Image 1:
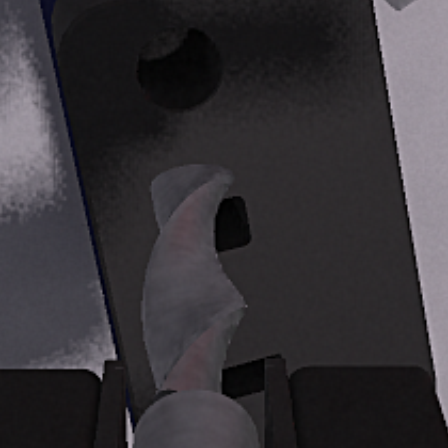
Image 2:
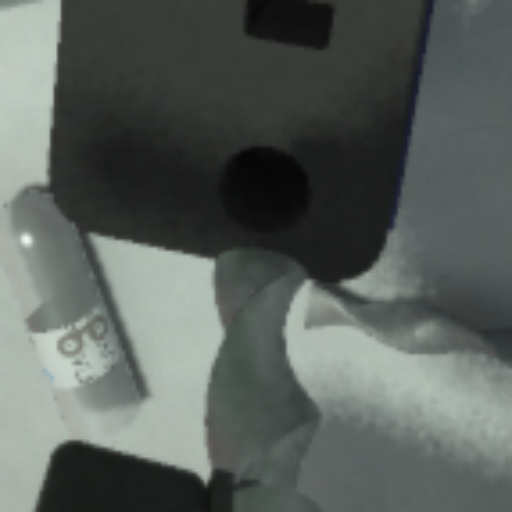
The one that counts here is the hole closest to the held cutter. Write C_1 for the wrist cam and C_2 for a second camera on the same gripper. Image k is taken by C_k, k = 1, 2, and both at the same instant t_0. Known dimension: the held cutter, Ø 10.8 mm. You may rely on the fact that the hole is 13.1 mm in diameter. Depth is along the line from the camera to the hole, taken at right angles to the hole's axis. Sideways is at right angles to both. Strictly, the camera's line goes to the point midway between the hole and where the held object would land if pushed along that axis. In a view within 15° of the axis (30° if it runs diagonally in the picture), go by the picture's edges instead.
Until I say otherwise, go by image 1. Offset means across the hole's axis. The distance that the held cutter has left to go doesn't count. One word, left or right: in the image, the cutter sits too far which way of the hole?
left
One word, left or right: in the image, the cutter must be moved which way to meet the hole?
right
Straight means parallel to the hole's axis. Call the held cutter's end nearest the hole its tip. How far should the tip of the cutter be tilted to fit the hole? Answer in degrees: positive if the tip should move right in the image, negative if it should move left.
-11°
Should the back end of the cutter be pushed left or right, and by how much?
Right, 11°
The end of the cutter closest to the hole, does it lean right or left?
It leans right.
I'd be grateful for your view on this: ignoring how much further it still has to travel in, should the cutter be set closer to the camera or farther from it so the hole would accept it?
closer
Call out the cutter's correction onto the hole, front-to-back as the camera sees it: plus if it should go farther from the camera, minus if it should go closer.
-3.9 mm
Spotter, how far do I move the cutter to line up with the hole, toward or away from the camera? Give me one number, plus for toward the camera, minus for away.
+3.9 mm
